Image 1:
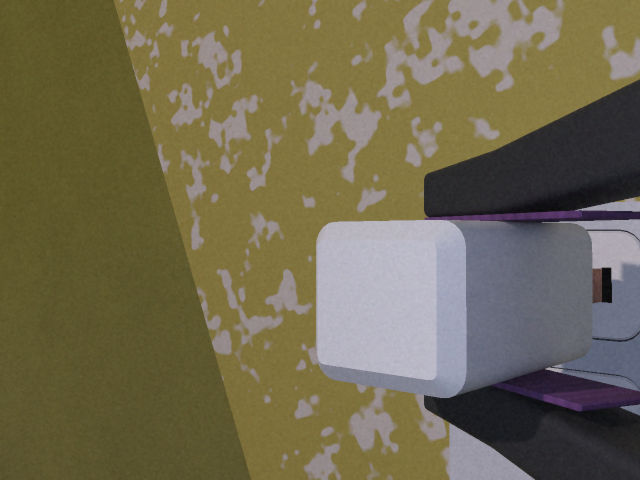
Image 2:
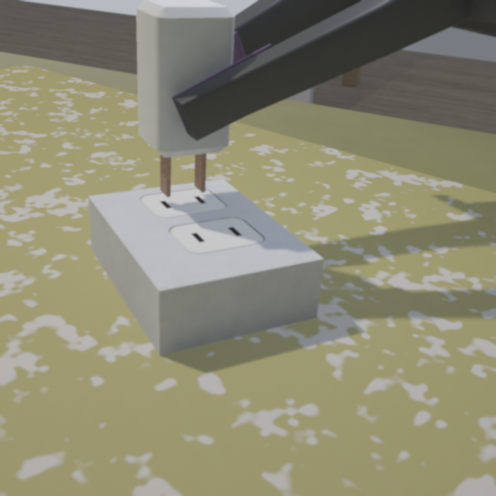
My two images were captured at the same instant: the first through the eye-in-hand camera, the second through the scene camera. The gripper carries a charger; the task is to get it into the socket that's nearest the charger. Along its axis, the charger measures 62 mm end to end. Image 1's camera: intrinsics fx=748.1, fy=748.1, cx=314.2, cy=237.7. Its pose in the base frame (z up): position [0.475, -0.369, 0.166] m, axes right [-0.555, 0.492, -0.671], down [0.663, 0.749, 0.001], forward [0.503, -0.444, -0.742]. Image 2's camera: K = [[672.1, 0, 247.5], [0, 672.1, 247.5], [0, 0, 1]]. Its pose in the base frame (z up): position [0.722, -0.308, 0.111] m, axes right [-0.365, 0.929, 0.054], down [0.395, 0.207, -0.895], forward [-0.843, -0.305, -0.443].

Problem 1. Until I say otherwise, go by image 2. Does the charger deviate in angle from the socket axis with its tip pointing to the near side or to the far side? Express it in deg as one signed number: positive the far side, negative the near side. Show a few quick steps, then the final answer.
If it were straight, the charger would be seen about 68° from end-on
It's seen about 68° from end-on
Its rear end leans 68 - 68 = 0°
So: 0
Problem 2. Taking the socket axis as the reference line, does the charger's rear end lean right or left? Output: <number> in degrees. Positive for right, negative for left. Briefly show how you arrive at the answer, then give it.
Tip at (182, 192)
50 mm back along its center line: (184, 42)
If it were straight, that would be at (184, 42)
The difference has a component of 0.2 px right
At about 3.23 px/mm, that's 0.2 / 3.23 = 0.1 mm
Its rear end leans asin(0.1 / 50) = 0° that way
So: 0
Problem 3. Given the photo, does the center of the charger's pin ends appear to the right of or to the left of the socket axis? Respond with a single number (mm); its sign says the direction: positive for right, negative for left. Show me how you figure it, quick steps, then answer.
Tip at (182, 192), socket at (183, 202)
Gap along the axis ≈ 3.7 mm
Pushed straight in, it lands at (182, 202)
Its miss has a component of 0.4 px left
Scale that way ≈ 2.9 px/mm
Offset = 0.4 / 2.9 = 0.1 mm
So: -0.1
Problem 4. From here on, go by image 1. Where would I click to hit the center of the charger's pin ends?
(566, 283)
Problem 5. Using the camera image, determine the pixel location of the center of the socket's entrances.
(574, 283)
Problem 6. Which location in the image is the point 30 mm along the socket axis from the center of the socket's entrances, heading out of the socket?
(501, 291)
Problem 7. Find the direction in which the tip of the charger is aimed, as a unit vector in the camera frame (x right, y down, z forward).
[0.67, 0.00, 0.74]
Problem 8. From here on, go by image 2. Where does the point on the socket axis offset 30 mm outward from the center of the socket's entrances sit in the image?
(184, 117)
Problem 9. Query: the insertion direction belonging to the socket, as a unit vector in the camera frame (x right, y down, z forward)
[-0.05, 0.89, 0.44]
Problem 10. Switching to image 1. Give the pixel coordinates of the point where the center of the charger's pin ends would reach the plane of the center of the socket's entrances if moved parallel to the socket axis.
(574, 282)
